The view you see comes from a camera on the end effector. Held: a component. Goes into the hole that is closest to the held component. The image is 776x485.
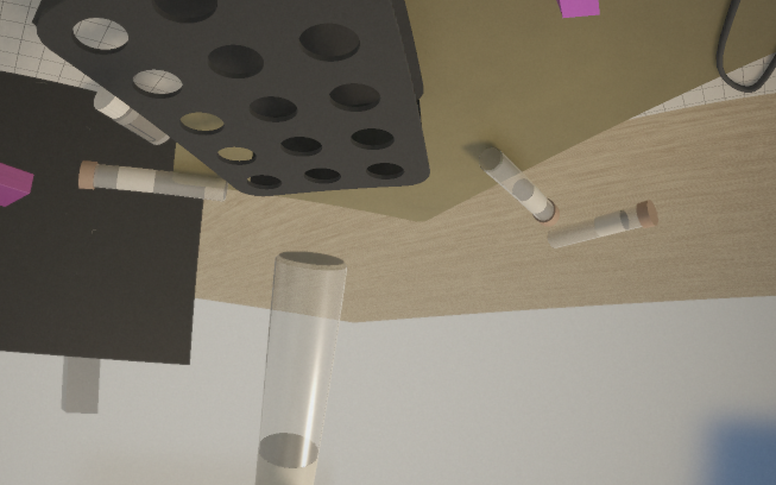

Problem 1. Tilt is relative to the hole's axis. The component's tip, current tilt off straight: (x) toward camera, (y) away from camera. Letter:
x

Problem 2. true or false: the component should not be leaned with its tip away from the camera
false

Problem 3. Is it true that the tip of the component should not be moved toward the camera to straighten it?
Yes

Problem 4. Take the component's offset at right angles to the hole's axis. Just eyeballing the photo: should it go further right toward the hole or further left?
It should go further right.

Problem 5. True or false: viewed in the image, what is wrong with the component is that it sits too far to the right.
False

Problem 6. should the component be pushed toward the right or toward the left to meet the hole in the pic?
toward the right

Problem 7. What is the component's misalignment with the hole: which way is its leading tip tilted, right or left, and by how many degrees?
Right, 4 degrees

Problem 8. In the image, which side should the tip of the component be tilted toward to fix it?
Left
